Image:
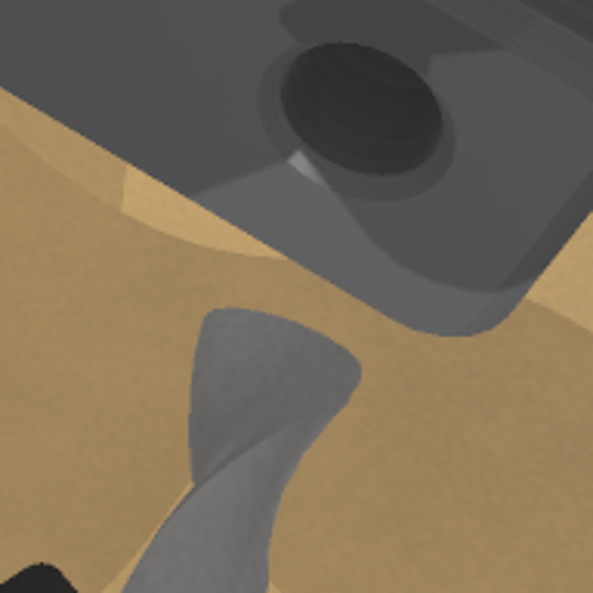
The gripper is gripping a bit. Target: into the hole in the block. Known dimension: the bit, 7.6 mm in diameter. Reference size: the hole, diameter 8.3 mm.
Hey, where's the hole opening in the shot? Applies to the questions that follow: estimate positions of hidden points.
(355, 121)
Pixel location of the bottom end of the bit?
(282, 345)
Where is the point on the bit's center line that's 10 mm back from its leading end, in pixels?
(237, 506)
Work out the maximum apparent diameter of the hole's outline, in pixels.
171 px
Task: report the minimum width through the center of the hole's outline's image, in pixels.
122 px
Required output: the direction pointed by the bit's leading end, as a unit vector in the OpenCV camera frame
[0.29, -0.51, 0.81]
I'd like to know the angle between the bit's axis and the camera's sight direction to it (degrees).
45°
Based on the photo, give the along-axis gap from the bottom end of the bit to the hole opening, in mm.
13.9 mm
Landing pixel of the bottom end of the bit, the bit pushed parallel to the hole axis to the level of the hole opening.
(367, 154)
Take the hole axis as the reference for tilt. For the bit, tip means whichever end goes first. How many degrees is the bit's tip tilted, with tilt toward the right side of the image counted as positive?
-6°
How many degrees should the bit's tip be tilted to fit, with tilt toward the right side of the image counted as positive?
6°
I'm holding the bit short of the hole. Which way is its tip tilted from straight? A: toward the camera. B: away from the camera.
B
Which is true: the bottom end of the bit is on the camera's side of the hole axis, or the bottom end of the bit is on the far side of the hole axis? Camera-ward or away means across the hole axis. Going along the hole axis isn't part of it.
Far side
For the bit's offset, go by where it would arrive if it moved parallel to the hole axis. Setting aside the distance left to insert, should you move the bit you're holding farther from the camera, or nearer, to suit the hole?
Nearer
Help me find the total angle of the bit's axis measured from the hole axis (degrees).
6°
